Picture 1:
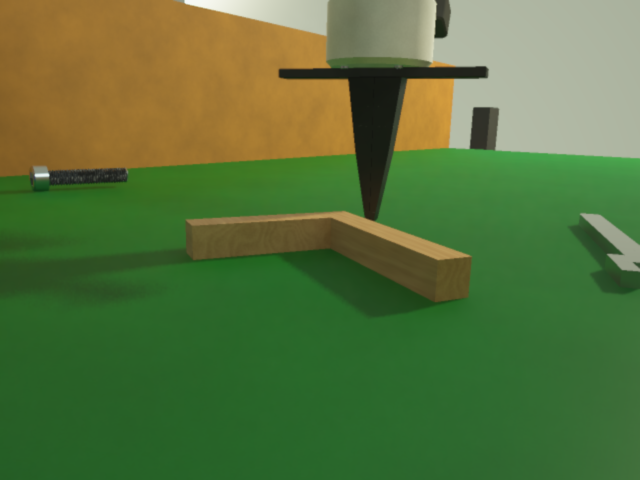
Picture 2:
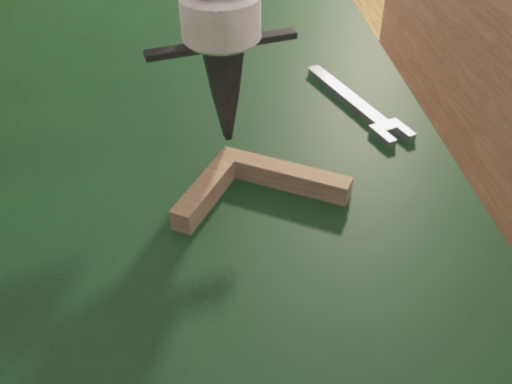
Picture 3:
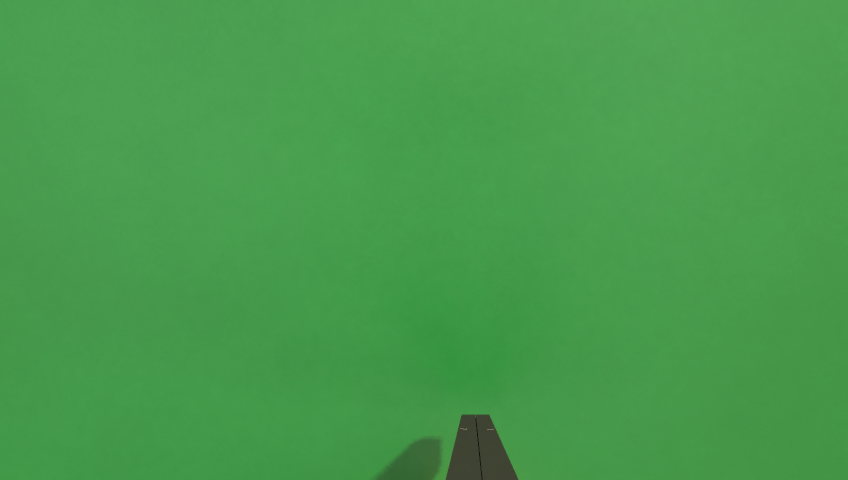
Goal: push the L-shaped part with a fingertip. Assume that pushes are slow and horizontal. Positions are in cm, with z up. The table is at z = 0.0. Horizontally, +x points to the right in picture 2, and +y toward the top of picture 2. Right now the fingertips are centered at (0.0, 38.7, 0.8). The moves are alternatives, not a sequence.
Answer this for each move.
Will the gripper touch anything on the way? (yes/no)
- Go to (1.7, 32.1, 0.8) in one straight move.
yes
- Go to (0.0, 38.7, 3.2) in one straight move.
no
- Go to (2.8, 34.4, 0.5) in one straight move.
yes
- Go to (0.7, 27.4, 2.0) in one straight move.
yes
